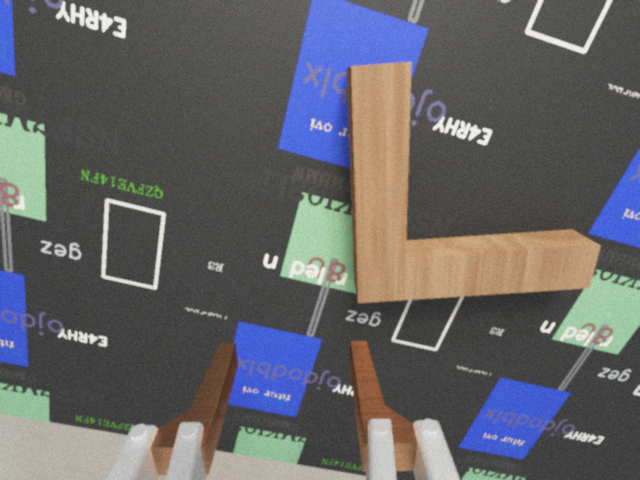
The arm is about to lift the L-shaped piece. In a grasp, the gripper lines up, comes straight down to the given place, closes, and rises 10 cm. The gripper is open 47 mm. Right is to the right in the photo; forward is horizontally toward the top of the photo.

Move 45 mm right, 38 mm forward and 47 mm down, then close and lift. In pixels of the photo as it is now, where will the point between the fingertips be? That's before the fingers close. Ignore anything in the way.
[386, 227]

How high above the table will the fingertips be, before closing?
9 mm

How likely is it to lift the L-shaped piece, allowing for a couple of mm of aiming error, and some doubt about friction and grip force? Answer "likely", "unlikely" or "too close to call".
likely
